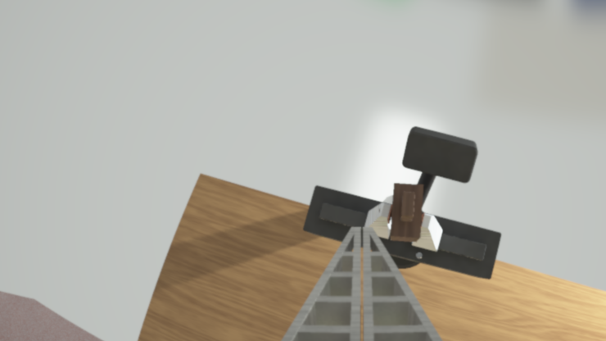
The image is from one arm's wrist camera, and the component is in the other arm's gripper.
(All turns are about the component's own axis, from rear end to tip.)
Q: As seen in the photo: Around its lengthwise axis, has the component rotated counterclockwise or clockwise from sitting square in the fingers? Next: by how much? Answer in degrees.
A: 11° counterclockwise

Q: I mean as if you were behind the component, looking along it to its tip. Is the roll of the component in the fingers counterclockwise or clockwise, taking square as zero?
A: clockwise

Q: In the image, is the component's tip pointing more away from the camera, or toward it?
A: toward

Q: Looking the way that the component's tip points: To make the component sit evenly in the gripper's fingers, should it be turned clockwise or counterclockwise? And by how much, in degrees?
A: 11° counterclockwise
